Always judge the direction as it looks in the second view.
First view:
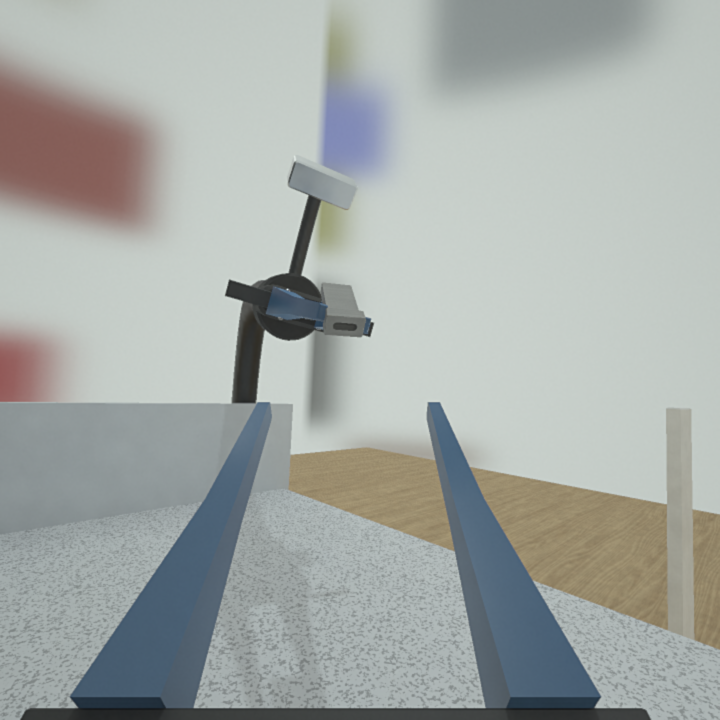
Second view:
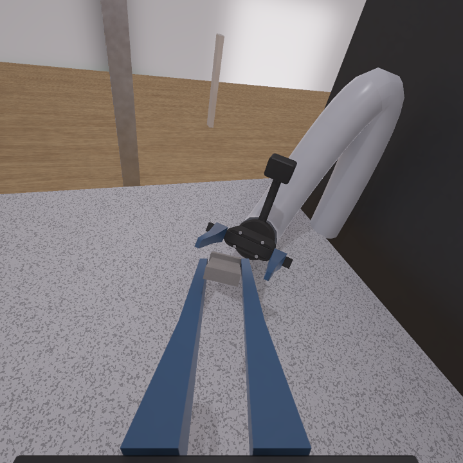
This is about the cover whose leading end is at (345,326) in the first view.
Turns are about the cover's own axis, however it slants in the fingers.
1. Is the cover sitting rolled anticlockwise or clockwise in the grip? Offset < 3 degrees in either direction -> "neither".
clockwise
